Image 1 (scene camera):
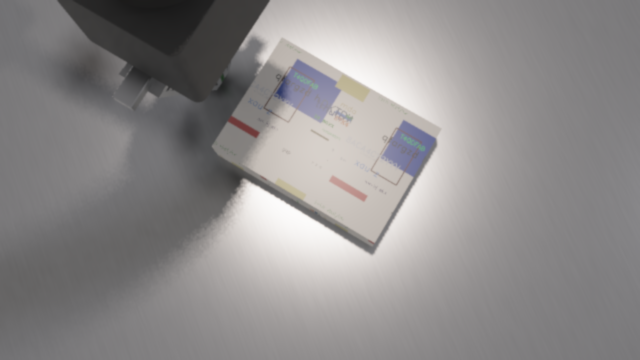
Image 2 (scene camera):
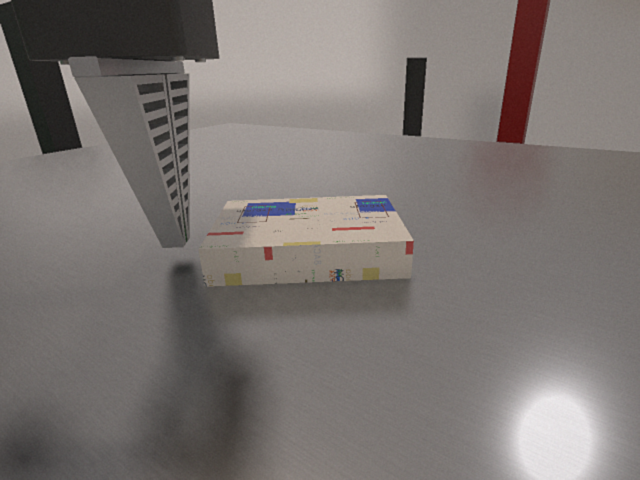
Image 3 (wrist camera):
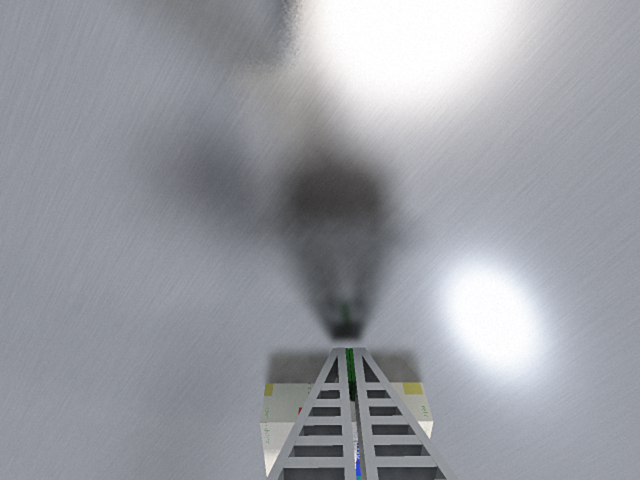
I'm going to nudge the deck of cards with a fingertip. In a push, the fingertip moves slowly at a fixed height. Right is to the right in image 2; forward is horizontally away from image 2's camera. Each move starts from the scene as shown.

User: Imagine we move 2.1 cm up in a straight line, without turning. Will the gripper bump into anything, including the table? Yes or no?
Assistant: No

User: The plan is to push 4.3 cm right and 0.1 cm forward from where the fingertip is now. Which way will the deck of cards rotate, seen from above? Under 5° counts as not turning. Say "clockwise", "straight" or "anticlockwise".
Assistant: straight

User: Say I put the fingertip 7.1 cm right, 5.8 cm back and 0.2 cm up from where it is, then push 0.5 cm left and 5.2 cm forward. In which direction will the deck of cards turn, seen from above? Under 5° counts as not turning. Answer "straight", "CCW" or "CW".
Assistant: straight

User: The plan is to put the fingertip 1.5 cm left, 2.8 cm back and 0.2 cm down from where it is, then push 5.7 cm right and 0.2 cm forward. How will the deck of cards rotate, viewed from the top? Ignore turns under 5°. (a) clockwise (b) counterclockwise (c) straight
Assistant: b

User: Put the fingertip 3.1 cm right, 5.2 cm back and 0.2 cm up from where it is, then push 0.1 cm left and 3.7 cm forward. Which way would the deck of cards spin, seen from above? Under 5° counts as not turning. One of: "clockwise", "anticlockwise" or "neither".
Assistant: clockwise

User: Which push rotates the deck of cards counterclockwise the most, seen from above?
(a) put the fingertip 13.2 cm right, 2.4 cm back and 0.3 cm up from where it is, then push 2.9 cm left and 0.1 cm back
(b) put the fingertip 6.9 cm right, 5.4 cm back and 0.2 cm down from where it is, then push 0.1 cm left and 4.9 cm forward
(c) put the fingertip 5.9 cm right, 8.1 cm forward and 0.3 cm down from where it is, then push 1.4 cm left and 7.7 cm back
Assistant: (c)

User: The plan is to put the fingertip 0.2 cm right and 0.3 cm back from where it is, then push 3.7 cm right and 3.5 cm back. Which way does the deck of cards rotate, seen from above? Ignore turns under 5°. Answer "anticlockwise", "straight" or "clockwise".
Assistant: anticlockwise

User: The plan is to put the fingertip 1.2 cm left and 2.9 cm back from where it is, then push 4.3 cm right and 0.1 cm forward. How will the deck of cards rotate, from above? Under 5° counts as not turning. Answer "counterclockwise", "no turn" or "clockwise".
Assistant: counterclockwise

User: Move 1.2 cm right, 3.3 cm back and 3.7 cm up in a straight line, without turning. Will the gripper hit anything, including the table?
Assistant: No

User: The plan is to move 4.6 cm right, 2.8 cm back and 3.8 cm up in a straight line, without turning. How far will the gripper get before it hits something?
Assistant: All the way

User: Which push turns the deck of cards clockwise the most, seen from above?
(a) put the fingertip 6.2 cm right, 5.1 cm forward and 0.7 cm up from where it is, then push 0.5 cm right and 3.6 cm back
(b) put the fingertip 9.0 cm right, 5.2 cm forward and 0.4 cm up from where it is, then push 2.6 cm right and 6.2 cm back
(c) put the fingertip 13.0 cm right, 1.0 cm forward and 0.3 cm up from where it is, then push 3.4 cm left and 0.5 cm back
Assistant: (b)

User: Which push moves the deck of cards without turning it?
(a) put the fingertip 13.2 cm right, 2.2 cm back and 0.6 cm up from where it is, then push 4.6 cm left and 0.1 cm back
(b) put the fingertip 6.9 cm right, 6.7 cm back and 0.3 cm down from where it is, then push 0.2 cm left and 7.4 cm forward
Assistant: (b)
